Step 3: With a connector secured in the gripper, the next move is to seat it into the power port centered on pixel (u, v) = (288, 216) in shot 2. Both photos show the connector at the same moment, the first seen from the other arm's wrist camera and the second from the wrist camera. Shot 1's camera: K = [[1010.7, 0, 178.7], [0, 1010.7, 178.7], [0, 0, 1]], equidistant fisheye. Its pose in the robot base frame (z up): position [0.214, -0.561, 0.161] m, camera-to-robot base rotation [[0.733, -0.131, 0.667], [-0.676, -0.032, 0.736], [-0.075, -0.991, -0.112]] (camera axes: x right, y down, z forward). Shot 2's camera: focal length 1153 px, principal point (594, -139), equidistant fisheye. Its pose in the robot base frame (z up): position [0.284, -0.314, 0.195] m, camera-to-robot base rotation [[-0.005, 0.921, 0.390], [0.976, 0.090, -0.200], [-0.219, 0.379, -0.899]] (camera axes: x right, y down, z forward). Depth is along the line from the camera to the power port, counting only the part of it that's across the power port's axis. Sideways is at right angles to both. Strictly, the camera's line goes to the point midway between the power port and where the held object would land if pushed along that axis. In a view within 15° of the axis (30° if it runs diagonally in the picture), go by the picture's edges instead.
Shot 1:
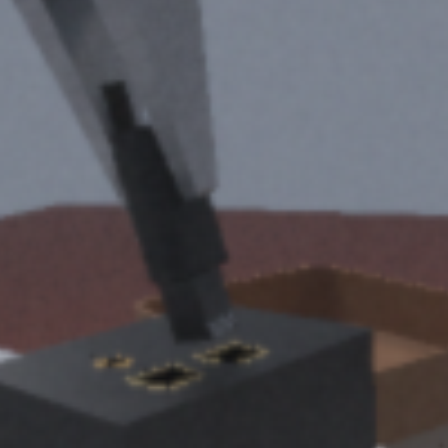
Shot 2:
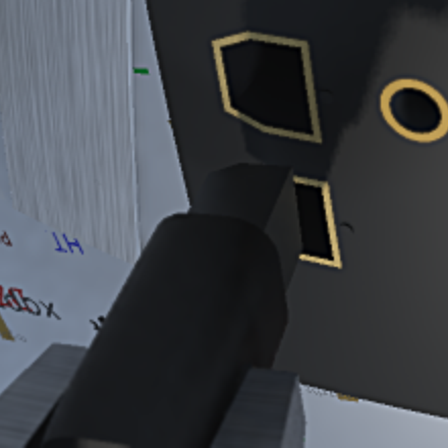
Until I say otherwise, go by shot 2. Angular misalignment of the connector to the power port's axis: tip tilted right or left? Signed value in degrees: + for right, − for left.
-7
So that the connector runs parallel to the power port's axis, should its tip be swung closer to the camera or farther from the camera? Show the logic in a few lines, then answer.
If it were straight, the connector would be seen about 50° from end-on
It's seen about 38° from end-on
Its back end leans 50 - 38 = 12° closer to the camera, so its tip points farther from the camera
So: closer
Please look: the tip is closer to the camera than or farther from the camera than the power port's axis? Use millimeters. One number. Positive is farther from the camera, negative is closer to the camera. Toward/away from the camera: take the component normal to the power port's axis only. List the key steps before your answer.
Shot 2: tip at (255, 204), power port at (288, 216)
Shot 1: tip at (209, 334), power port at (233, 354)
Let g be the gap along the axis, d the offset away from shot 2's camera, and s the offset to the right in shot 2
s ≈ -4.7 mm
In shot 2 it looks 1.2 mm out along the axis: 0.76 g + 0.66 d + 0.01 s = 1.2
In shot 1 it looks -5.5 mm across the axis (right is positive): 0.98 d - 0.19 s = -5.5
Solving: g = 7.3 mm, d = -6.5 mm
So: -6.5
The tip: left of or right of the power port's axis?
left
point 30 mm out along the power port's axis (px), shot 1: (225, 239)
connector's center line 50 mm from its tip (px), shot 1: (151, 142)
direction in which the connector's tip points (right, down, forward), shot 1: [0.29, 0.96, 0.02]
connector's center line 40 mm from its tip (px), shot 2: (162, 409)
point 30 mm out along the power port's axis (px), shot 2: (189, 362)
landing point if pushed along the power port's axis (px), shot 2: (279, 172)
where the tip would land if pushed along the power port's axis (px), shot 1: (211, 362)
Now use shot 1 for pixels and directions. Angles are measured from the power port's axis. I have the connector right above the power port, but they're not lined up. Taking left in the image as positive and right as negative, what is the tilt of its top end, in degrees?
13°
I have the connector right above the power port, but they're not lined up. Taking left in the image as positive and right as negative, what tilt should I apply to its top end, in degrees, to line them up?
-13°
